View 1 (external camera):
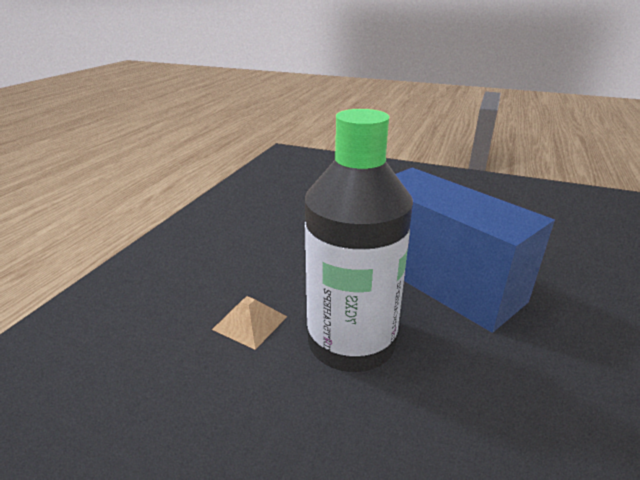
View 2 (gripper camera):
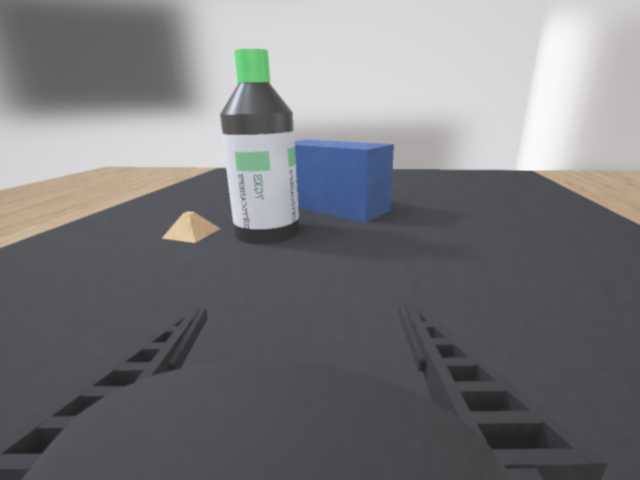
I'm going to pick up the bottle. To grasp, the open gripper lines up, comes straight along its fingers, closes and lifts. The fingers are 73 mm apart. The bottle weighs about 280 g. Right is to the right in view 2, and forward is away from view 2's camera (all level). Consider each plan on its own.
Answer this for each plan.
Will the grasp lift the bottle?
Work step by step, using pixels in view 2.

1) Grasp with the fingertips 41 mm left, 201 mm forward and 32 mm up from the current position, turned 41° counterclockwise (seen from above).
Open fingertips: (228, 159) and (298, 150)
Their height above the table: 76 mm
Way in: clear.
The fingers overlap it by 23 mm from their tips.
Width at the pads: 59 mm
Once gripped, the pads press on it about 15° from head-on.
Weight: about 280 g
Center of mass: (261, 166)
The pads can hold that.
Answer: Yes

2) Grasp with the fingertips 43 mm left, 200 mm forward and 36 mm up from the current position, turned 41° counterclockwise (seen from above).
Open fingertips: (224, 154) and (295, 146)
Their height above the table: 80 mm
Way in: clear.
The fingers overlap it by 24 mm from their tips.
Width at the pads: 60 mm
Once gripped, the pads press on it about 15° from head-on.
Weight: about 280 g
Center of mass: (261, 166)
The pads can hold that.
Answer: Yes

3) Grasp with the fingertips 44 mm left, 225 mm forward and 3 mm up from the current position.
Open fingertips: (232, 182) and (305, 180)
Their height above the table: 47 mm
Way in: clear.
The fingers overlap it by 50 mm from their tips.
Width at the pads: 62 mm
Once gripped, the pads press on it head-on.
Weight: about 280 g
Center of mass: (261, 166)
The pads can hold that.
Answer: Yes
